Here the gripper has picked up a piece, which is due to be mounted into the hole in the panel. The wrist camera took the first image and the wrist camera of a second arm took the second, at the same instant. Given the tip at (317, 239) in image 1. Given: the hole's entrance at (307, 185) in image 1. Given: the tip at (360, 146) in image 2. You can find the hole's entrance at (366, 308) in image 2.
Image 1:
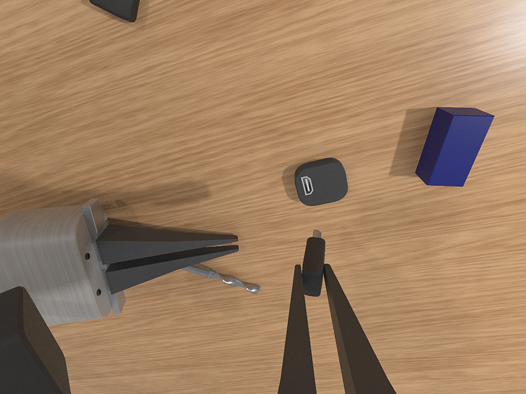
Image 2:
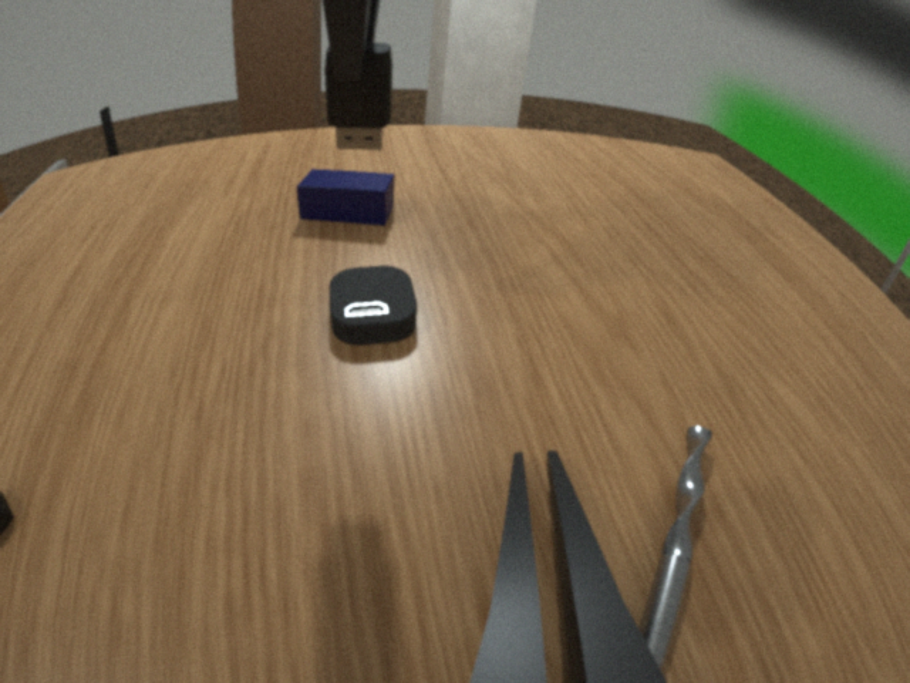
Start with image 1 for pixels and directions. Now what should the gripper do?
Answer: Swing the piece's back end 11° right, pivoting on its tip. Roll it 12° counterclockwise, as seen from its back end. Move the piece 0.6 mm to the far side. Then guide it straight in.
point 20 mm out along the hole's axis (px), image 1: (309, 198)
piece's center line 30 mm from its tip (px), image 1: (311, 279)
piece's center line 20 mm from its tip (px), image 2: (358, 88)
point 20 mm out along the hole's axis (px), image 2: (364, 266)
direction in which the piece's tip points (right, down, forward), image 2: [-0.10, 0.58, 0.81]
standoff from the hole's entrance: 65.3 mm
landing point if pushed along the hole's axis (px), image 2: (364, 308)
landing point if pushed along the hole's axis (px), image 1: (308, 184)
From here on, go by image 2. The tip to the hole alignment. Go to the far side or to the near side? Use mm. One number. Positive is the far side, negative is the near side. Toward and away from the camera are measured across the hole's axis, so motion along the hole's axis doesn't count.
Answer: -0.5
